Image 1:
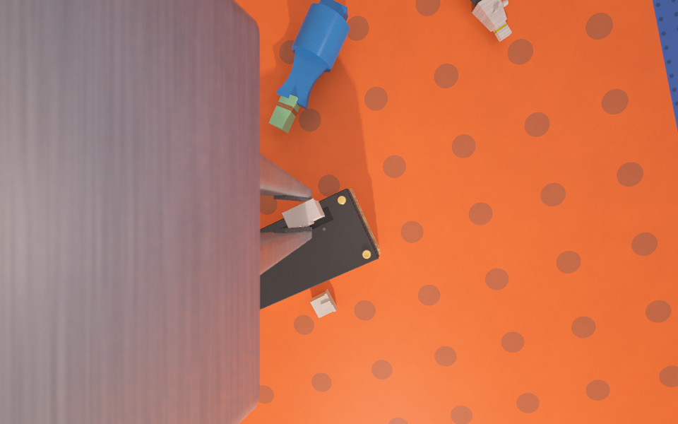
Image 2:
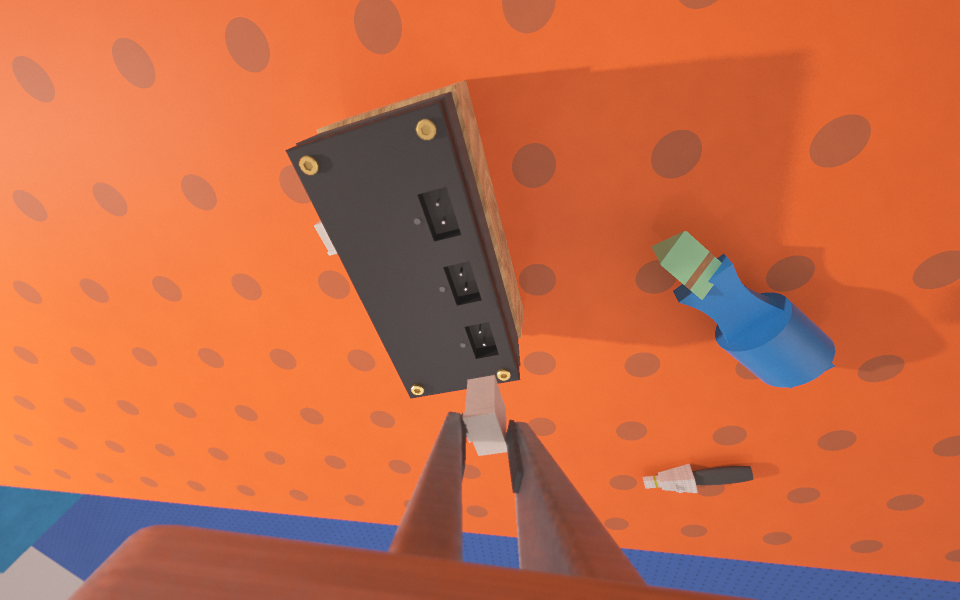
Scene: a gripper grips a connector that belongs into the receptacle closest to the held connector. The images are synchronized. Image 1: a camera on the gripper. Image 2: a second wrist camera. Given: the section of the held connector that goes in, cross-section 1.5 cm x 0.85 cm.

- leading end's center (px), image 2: (487, 394)
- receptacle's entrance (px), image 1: (319, 218)
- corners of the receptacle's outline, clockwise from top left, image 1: (305, 216), (327, 206), (333, 219), (311, 230)
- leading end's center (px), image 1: (308, 214)
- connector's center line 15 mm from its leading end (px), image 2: (486, 433)
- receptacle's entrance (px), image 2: (482, 341)
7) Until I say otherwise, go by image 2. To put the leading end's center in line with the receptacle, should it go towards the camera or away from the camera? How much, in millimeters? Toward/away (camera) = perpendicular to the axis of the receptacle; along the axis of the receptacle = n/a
away, 0.1 mm
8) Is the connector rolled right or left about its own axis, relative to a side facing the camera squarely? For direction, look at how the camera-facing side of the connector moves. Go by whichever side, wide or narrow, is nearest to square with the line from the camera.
left
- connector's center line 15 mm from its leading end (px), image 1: (301, 214)
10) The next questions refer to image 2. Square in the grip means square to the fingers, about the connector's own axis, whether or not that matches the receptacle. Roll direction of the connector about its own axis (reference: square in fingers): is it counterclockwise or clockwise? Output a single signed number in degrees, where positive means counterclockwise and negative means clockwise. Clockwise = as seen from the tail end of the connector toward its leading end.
25
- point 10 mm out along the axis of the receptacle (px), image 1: (316, 218)
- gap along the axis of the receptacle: 26.9 mm
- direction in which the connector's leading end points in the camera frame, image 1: [0.13, 0.00, 0.99]
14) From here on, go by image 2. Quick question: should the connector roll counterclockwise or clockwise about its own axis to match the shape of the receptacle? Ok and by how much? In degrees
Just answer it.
0°
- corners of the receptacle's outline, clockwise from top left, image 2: (464, 326), (488, 321), (499, 354), (475, 359)
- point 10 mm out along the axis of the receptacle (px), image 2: (481, 358)
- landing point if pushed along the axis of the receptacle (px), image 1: (318, 214)
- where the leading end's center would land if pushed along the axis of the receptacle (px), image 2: (488, 341)
